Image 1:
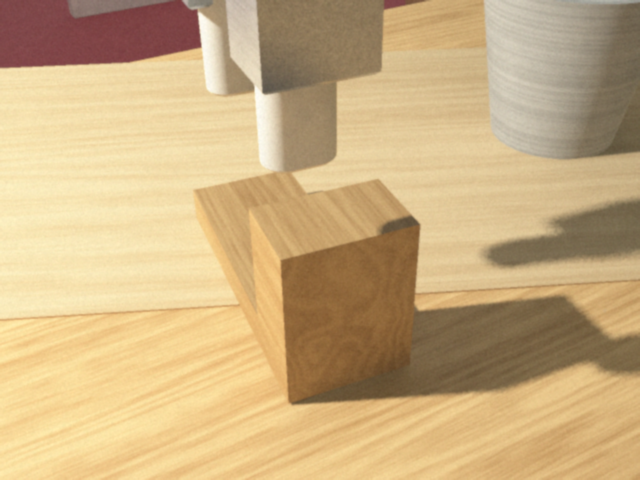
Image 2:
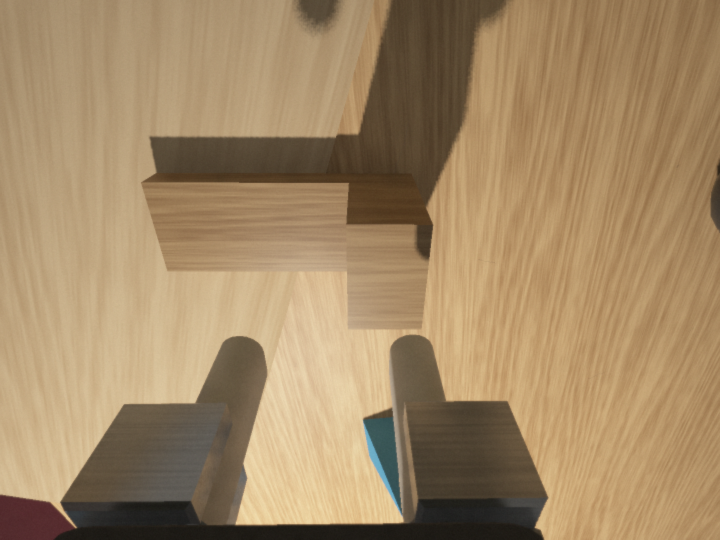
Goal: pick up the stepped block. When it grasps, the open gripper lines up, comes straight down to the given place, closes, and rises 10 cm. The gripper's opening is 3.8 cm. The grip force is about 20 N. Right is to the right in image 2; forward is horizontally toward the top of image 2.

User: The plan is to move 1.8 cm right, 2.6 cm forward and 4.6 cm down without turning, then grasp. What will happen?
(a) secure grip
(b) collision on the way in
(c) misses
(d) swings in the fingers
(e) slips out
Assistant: a

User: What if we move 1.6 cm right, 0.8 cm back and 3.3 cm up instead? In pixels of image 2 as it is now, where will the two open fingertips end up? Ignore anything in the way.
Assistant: (307, 475) and (459, 474)

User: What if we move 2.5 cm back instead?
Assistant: (276, 412) and (386, 411)

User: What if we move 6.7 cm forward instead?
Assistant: (228, 136) and (400, 134)

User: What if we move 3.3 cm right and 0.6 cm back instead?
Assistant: (371, 371) and (490, 370)
